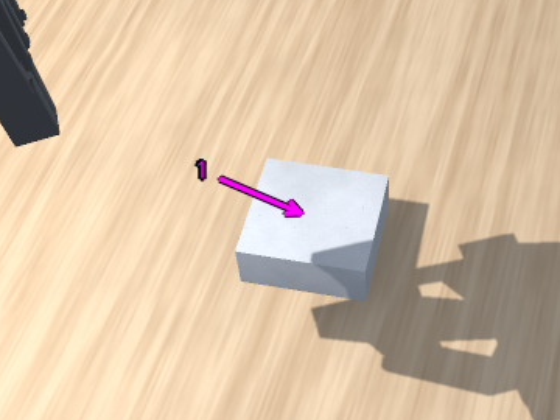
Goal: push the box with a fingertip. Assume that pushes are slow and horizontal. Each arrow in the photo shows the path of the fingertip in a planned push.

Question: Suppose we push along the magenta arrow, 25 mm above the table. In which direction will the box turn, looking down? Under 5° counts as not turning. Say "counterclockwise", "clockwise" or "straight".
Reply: straight
